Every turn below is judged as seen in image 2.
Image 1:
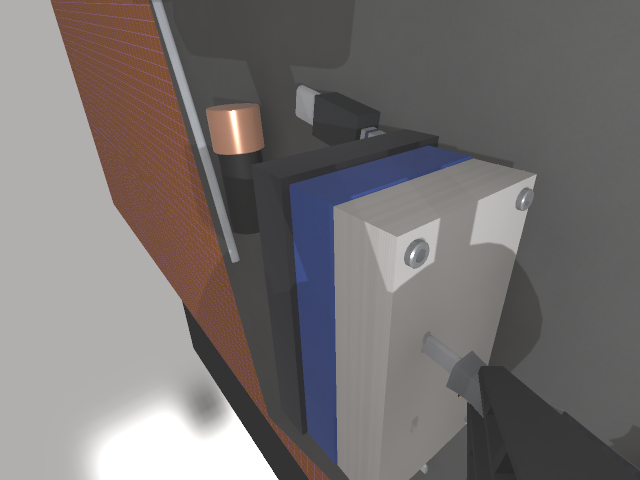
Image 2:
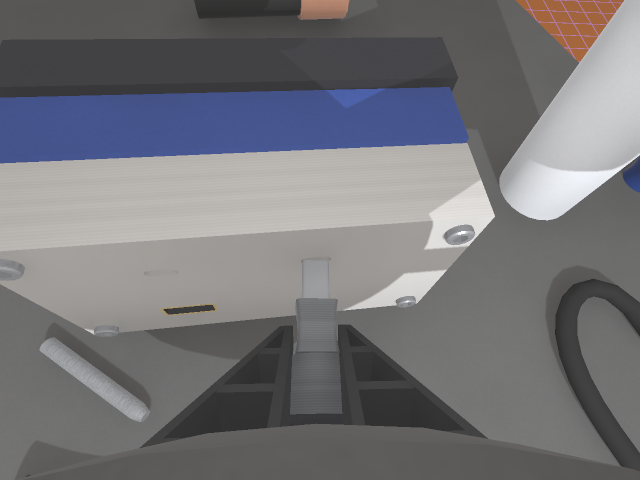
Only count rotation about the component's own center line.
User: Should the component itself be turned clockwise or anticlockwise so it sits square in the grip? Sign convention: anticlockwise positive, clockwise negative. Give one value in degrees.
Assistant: 5
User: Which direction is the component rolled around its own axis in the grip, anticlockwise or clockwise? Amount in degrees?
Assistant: 5 degrees clockwise
